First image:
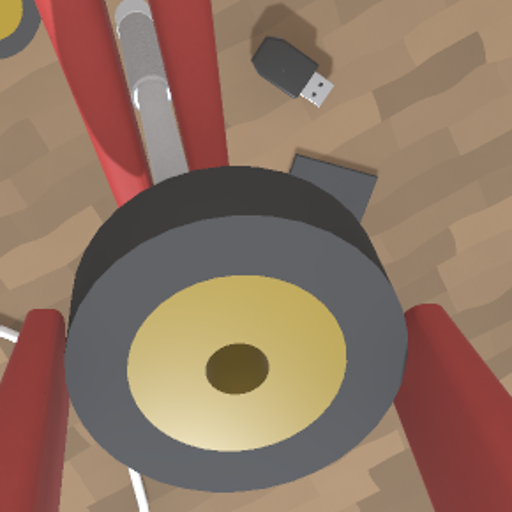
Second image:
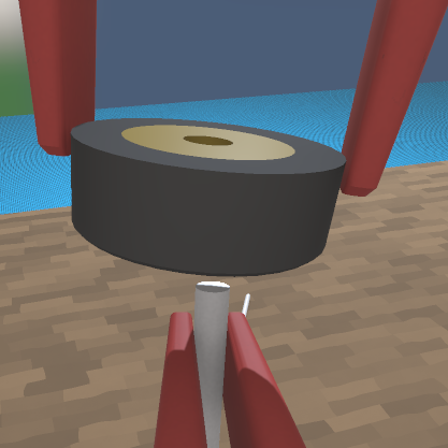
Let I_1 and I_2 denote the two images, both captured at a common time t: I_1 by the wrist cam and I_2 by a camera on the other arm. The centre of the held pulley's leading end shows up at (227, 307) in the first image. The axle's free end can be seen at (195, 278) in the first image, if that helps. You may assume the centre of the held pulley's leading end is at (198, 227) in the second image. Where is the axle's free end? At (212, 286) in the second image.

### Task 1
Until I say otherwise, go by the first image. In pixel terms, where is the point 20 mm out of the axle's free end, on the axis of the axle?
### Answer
(216, 366)

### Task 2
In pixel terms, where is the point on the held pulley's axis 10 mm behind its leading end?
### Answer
(234, 349)

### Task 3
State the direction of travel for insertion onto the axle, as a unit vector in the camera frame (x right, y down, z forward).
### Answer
[-0.14, -0.63, 0.76]

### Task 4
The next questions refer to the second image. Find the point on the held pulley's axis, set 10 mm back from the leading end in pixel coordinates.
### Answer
(204, 168)

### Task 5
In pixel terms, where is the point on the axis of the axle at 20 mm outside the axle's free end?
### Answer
(218, 176)

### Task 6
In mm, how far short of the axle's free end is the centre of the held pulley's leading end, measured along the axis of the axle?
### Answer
11.8 mm

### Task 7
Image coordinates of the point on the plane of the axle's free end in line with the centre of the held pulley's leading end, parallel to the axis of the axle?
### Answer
(195, 291)

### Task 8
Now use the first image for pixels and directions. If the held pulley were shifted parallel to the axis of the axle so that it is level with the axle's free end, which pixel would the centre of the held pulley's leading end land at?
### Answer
(213, 258)

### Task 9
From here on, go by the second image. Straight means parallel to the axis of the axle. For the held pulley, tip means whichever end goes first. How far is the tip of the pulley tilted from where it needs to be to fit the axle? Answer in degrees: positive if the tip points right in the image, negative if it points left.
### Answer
-4.2°

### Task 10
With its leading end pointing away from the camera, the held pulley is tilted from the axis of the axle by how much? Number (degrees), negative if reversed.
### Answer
5.9

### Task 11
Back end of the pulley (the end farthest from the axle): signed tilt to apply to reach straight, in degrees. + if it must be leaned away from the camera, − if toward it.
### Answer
5.9°

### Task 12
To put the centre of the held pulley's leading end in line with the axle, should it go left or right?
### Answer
right

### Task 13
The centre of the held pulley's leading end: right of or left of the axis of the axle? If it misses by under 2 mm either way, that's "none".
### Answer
left

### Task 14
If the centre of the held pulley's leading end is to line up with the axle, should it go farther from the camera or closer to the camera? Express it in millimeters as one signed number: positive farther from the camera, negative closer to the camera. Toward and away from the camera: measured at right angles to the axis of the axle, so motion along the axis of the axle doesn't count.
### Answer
3.1

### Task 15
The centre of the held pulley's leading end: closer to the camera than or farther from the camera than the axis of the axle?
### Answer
closer

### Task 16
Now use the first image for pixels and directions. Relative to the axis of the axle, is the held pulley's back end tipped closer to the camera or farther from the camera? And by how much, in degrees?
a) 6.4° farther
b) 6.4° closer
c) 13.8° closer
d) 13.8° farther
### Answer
b

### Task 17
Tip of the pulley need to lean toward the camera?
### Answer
Yes
